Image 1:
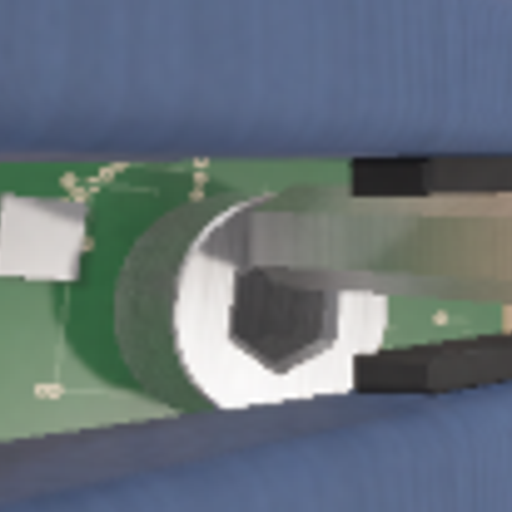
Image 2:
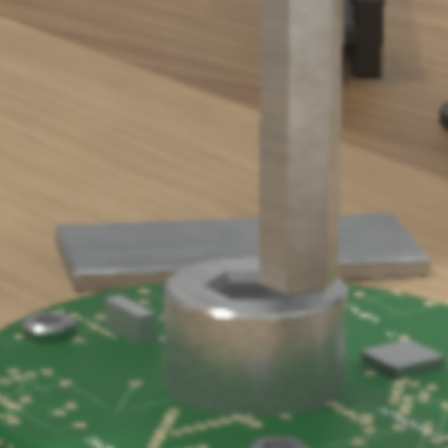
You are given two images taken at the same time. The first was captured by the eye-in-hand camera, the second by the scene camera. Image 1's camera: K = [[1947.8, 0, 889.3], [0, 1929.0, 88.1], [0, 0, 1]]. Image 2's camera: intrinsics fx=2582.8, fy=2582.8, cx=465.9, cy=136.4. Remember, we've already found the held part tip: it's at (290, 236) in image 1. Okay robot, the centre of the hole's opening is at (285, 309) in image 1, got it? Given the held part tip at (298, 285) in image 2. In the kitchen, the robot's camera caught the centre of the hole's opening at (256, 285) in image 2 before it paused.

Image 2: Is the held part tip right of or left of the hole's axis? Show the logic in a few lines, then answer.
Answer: Tip at (298, 285), hole at (256, 285)
Gap along the axis ≈ 1.7 mm
Pushed straight in, it lands at (297, 299)
Its miss has a component of 41.9 px right
Scale that way ≈ 8.22 px/mm
Offset = 41.9 / 8.22 = 5.1 mm
Answer: Right
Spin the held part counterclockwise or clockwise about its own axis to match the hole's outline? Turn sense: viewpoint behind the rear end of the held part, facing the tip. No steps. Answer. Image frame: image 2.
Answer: Clockwise
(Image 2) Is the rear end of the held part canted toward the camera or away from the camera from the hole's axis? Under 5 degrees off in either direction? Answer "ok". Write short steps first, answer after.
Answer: If it were straight, the held part would be seen about 71° from end-on
It's seen about 72° from end-on
Its rear end leans 72 - 71 = 1° away from the camera, so its tip points toward the camera
Answer: ok
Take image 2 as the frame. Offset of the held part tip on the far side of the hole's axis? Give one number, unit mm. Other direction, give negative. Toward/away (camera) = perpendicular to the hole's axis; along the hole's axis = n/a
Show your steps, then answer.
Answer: Image 2: tip at (298, 285), hole at (256, 285)
Image 1: tip at (290, 236), hole at (285, 309)
Let g be the gap along the axis, d the offset away from image 2's camera, and s the offset to the right in image 2
s ≈ 5.1 mm
In image 2 it looks 0.1 mm out along the axis: 0.95 g + 0.32 d = 0.1
In image 1 it looks -6.9 mm across the axis (down is positive): 0.8 d - 0.6 s = -6.9
Solving: g = 1.7 mm, d = -4.8 mm
Answer: -4.8
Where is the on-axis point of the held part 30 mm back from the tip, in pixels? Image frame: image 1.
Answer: (465, 242)
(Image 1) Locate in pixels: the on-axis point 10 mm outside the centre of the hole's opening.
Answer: (338, 311)
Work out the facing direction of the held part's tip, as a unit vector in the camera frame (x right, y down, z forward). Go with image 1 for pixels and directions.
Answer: [-0.71, 0.04, 0.71]
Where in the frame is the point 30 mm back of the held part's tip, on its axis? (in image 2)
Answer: (301, 43)
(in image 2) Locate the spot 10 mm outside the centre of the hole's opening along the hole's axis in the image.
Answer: (258, 207)
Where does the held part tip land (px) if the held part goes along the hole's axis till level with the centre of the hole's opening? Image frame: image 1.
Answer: (281, 236)
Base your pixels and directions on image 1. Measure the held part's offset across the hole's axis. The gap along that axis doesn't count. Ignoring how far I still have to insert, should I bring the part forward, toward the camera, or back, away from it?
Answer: I should bring it back.
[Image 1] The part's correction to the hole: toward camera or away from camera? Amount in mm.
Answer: Away from camera, 0.9 mm.
